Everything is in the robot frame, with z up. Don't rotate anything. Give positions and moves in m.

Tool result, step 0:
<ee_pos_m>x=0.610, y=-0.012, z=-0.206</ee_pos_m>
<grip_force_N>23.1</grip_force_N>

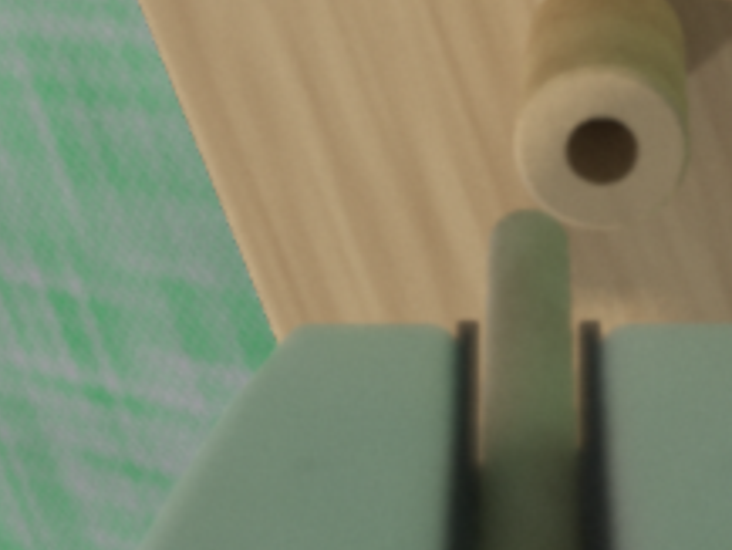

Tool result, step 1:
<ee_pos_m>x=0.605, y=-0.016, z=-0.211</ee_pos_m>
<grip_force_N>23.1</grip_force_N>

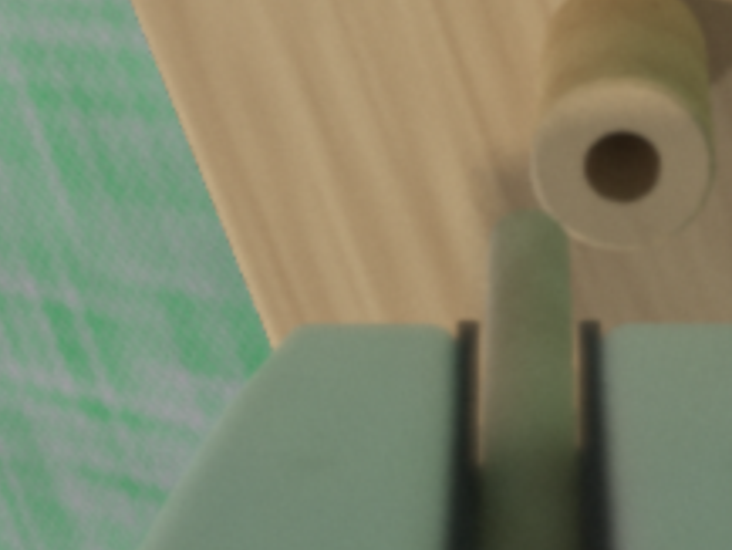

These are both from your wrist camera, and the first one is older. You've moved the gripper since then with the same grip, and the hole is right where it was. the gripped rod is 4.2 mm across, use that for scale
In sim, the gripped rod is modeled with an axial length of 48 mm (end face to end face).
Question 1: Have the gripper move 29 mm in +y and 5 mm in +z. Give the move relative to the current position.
x=0.000, y=0.029, z=0.005
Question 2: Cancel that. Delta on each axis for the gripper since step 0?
x=-0.005, y=-0.004, z=-0.005
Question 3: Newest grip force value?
23.1 N
